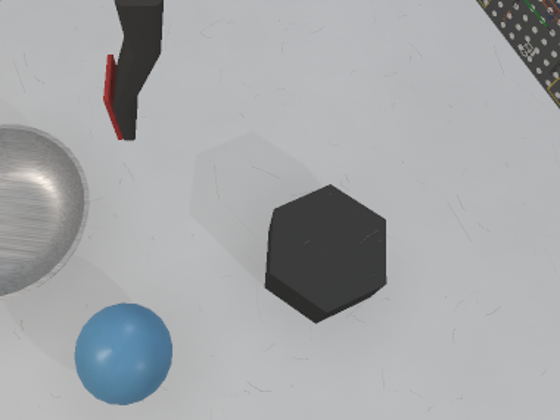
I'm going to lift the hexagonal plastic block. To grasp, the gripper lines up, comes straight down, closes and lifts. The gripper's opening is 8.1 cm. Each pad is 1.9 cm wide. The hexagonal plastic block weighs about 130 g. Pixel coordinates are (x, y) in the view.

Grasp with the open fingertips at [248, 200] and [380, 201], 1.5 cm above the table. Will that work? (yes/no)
no
